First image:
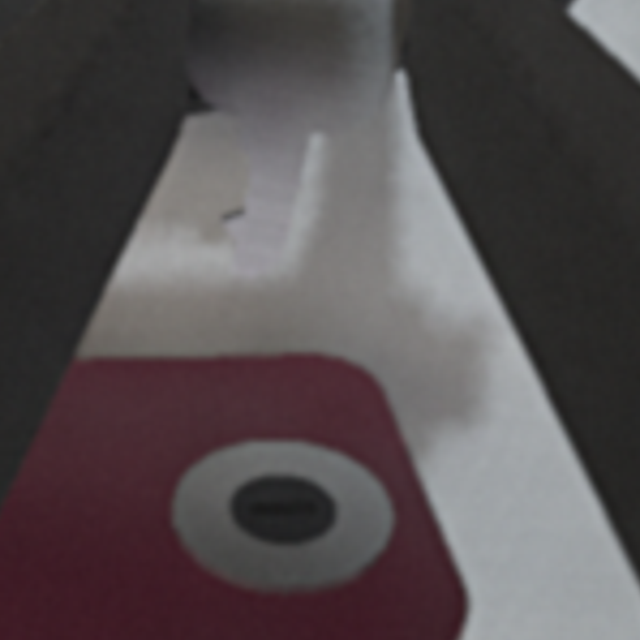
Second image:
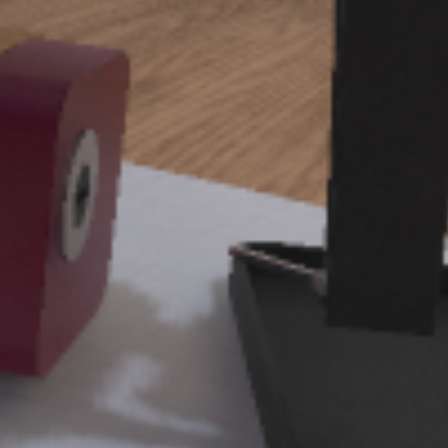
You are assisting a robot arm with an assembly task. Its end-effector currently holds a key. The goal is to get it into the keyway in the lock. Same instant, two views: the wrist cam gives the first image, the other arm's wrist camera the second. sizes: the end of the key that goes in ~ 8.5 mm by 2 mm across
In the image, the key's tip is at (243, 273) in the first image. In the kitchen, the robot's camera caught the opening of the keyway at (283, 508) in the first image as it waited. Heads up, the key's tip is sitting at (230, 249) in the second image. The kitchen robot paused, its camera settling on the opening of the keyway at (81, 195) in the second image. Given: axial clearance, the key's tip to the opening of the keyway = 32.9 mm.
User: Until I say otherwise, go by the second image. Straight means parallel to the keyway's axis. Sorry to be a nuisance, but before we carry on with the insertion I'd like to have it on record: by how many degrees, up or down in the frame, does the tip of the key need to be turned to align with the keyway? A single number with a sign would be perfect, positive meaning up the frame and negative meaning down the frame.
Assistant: -8°

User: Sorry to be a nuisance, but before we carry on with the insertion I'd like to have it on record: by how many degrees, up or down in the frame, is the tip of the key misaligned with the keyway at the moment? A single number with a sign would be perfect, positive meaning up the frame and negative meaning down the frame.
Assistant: +8°
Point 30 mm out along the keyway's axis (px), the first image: (301, 326)

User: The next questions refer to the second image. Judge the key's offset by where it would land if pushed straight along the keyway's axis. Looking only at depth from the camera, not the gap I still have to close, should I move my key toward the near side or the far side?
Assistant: Toward the near side.

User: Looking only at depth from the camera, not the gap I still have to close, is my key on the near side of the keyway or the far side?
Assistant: It's on the far side.
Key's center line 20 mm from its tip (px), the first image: (276, 122)

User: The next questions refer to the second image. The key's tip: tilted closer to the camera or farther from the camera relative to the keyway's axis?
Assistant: Farther
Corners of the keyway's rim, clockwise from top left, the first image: (248, 504), (315, 500), (318, 512), (251, 517)

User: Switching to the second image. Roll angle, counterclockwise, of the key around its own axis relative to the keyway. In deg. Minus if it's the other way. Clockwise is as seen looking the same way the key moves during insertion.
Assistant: -10
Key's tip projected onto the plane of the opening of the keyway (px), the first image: (230, 472)
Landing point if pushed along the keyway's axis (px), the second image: (84, 225)
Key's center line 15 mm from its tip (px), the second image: (295, 271)
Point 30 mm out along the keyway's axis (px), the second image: (218, 218)
